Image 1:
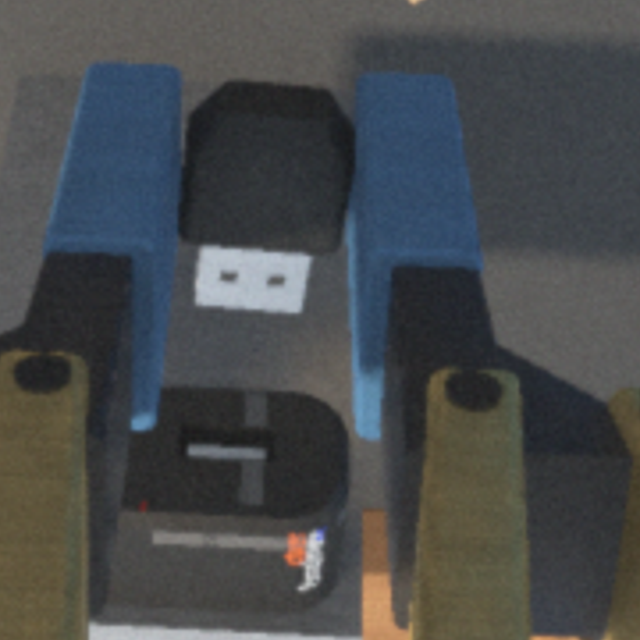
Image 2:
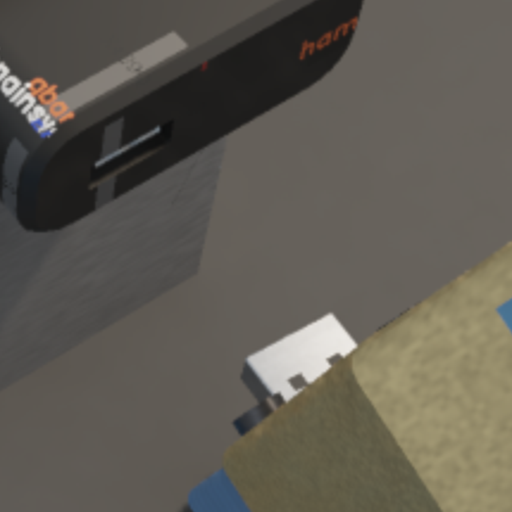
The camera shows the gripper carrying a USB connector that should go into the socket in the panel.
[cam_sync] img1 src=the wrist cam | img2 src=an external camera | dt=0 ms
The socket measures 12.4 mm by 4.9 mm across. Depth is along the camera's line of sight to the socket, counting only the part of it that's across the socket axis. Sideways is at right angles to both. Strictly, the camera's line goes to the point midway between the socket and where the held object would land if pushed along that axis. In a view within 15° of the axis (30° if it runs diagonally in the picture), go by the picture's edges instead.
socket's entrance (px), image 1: (227, 442)
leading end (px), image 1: (248, 293)
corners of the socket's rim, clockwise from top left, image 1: (179, 423), (276, 428), (275, 461), (176, 456)
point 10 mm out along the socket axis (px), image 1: (227, 396)
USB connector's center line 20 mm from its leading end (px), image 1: (265, 178)
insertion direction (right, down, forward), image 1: [-0.02, 0.73, 0.68]
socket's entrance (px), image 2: (131, 154)
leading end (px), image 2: (285, 344)
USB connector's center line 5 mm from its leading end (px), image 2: (310, 377)
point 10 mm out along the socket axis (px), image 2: (181, 211)
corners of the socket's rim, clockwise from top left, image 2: (91, 165), (174, 118), (169, 144), (88, 190)
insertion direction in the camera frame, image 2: [-0.58, -0.75, 0.32]
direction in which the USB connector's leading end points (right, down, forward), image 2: [-0.52, -0.78, 0.34]
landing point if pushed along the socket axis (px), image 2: (117, 157)
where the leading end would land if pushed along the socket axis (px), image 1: (243, 450)
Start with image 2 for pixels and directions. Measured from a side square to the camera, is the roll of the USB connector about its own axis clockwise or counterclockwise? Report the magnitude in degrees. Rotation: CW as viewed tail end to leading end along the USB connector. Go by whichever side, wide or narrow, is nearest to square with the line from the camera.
26° clockwise
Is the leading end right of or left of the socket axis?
left
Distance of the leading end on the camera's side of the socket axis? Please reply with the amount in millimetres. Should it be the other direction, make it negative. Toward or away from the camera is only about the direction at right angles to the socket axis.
2.0
